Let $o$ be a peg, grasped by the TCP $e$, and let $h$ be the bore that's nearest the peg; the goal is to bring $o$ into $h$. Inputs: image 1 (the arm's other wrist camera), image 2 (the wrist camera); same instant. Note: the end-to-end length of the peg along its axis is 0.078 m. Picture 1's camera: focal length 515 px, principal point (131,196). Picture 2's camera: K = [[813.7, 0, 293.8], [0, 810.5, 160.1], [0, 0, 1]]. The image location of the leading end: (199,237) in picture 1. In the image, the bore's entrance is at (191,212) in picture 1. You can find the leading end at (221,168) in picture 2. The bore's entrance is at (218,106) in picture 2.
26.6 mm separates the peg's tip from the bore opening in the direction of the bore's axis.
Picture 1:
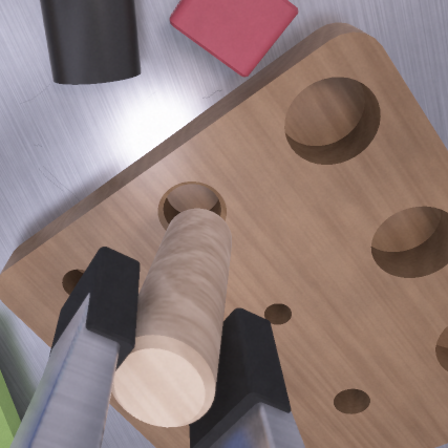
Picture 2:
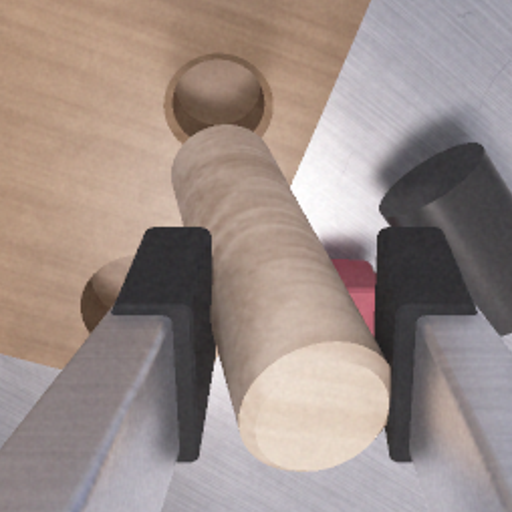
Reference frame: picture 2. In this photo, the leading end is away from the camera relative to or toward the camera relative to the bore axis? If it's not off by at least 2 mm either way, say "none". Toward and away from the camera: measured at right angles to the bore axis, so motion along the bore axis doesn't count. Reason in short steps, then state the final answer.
Picture 2: leading end at (221,168), bore at (218,106)
Picture 1: leading end at (199,237), bore at (191,212)
Let g be the gap along the axis, d the offset away from picture 2's camera, and s the offset to the right in picture 2
s ≈ 0.0 mm
In picture 2 it looks 13.4 mm out along the axis: 0.3 g + 0.95 d = 13.4
In picture 1 it looks 8.3 mm out along the axis: 0.47 g - 0.77 d - 0.43 s = 8.3
Solving: g = 26.9 mm, d = 5.6 mm
So: Away
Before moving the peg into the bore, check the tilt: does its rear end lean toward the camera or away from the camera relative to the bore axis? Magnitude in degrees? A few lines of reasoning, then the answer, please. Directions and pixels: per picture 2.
Leading end at (221,168)
50 mm back along its center line: (275,300)
If it were straight, that would be at (226,286)
The difference has a component of 18.3 px away from the camera
At about 5.42 px/mm, that's 18.3 / 5.42 = 3.4 mm
Its rear end leans asin(3.4 / 50) = 4° that way, so its leading end points toward the camera
So: Away, 4°
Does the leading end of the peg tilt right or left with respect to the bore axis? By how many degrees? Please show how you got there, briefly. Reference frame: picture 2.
Leading end at (221,168)
50 mm back along its center line: (275,300)
If it were straight, that would be at (226,286)
The difference has a component of 48.9 px right
At about 6.27 px/mm, that's 48.9 / 6.27 = 7.8 mm
Its rear end leans asin(7.8 / 50) = 9° that way, so its leading end points left
So: Left, 9°
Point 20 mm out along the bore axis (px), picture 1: (191,239)
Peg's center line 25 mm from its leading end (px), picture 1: (190,270)
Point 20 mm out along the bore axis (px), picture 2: (220,134)
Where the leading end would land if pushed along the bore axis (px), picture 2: (219,128)
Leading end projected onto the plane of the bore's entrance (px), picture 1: (199,201)
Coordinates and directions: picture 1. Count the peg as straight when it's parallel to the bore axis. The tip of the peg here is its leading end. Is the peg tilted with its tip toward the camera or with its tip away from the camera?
It's tilted 8° with its tip away from the camera.
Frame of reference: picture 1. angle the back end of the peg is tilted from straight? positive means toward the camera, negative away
+8°
